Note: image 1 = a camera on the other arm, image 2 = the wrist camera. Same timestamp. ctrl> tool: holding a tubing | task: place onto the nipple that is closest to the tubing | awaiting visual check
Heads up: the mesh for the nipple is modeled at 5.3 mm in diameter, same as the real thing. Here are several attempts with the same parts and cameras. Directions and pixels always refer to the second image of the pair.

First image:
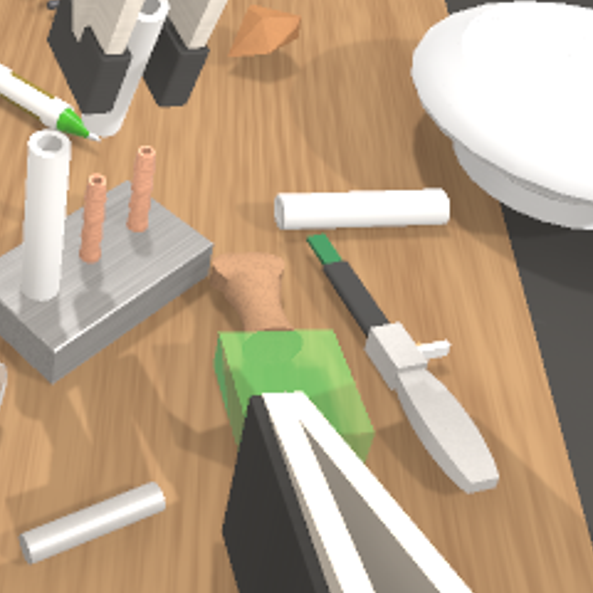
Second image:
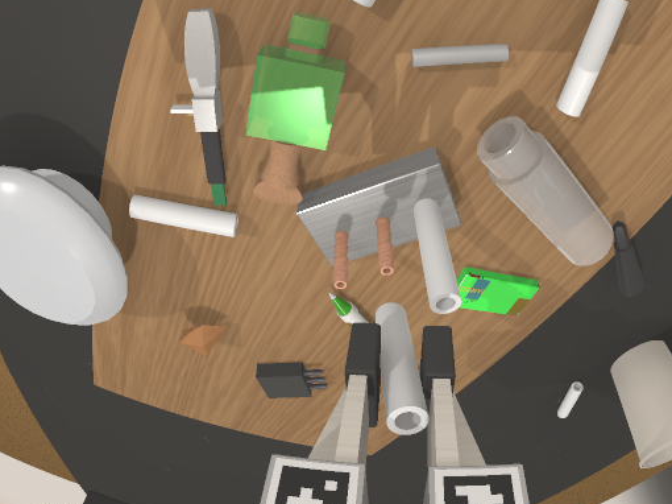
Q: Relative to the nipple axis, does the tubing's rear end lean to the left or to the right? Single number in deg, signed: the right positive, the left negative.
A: 2
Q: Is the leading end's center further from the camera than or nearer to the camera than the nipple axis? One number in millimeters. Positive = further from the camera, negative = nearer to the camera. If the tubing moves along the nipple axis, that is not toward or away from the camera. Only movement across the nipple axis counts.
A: 1.2
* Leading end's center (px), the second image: (390, 315)
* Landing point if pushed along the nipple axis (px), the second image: (386, 273)

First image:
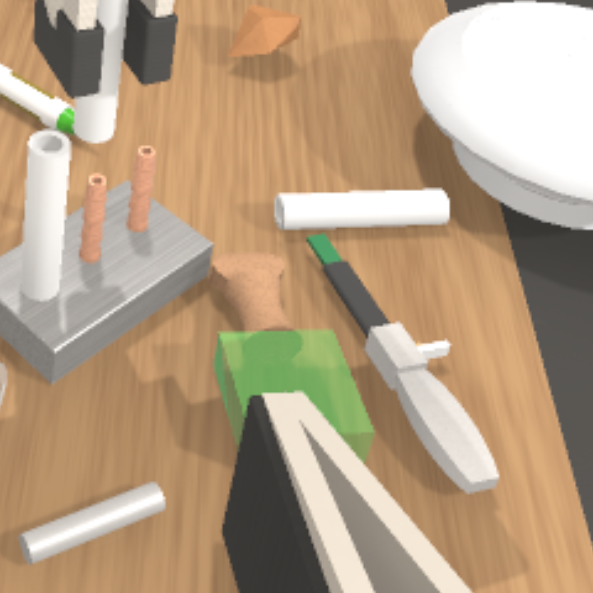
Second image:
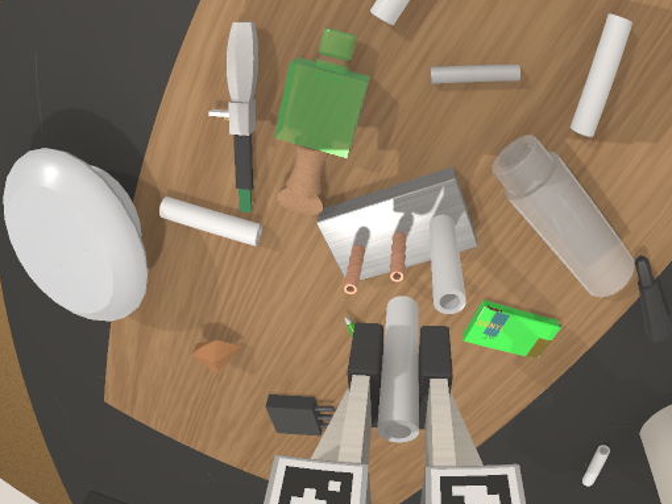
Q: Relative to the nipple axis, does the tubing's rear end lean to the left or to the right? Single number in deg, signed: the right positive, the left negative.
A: 0
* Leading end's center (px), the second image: (402, 307)
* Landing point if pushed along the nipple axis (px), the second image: (403, 276)
